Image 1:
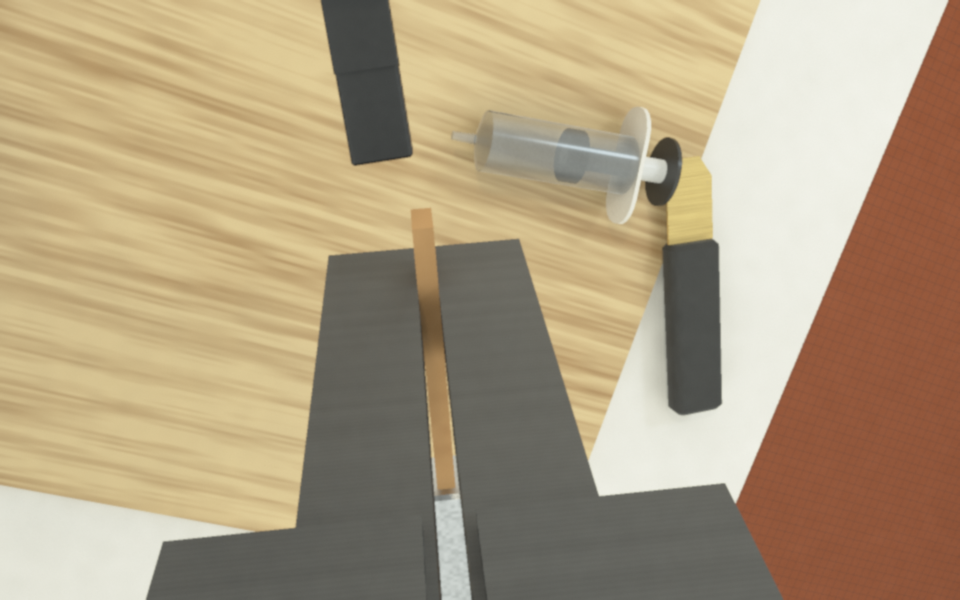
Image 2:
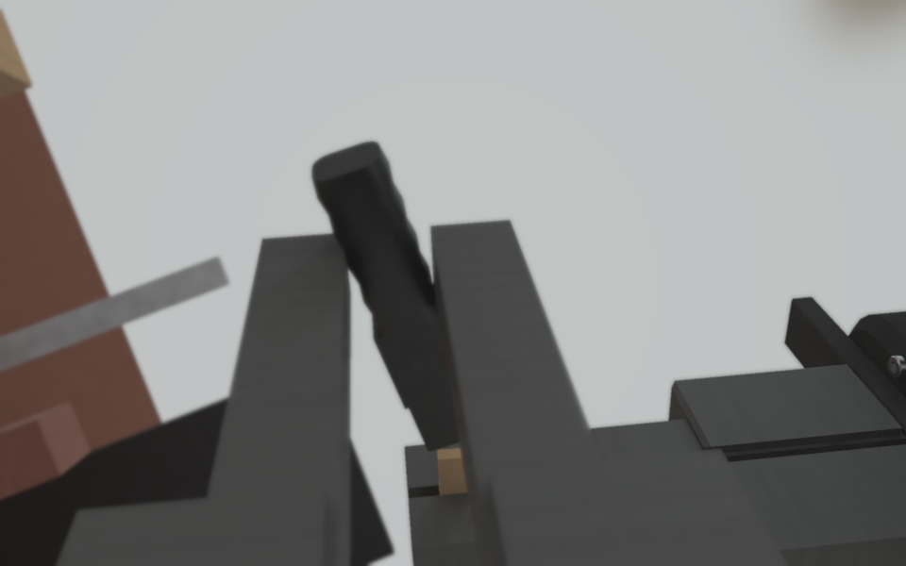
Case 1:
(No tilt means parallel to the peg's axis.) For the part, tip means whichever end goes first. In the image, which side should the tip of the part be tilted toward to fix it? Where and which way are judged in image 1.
Left
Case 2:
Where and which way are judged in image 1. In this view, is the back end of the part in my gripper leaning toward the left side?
Yes
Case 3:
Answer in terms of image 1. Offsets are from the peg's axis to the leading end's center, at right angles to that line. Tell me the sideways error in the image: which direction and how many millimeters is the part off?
Left, 4.1 mm
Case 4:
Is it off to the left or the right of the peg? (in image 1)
left
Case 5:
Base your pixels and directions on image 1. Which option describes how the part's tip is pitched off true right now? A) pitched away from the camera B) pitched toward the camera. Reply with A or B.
B
